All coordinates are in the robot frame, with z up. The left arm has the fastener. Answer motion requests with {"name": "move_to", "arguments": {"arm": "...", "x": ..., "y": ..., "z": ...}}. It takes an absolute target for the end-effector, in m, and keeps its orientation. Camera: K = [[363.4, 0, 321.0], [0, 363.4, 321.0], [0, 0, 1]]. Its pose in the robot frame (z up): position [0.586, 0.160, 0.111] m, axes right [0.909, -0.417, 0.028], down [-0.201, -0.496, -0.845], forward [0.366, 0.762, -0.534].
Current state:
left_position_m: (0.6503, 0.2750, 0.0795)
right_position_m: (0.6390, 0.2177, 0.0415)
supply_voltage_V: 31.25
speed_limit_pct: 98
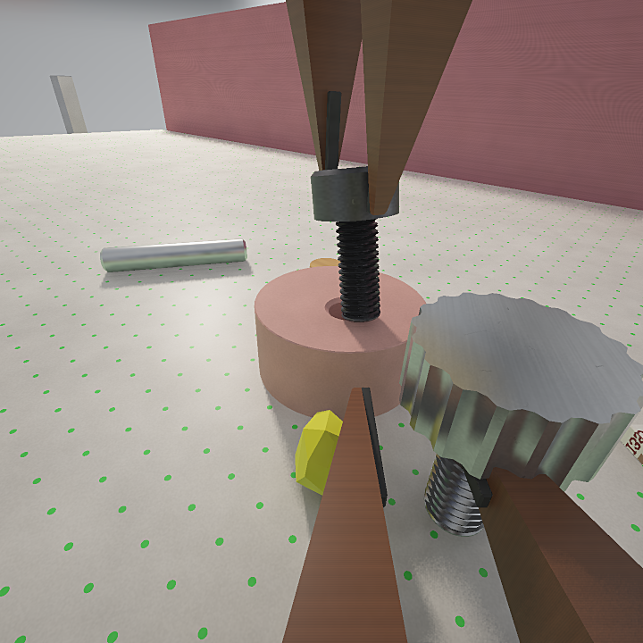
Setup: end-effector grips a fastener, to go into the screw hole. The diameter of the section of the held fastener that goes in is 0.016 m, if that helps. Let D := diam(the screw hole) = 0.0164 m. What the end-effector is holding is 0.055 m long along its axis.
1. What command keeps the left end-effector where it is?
{"name": "move_to", "arguments": {"arm": "left", "x": 0.6503, "y": 0.2750, "z": 0.0795}}
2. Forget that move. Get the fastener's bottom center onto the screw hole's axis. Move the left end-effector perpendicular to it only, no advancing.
{"name": "move_to", "arguments": {"arm": "left", "x": 0.6498, "y": 0.2845, "z": 0.0795}}
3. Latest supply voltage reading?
31.25 V
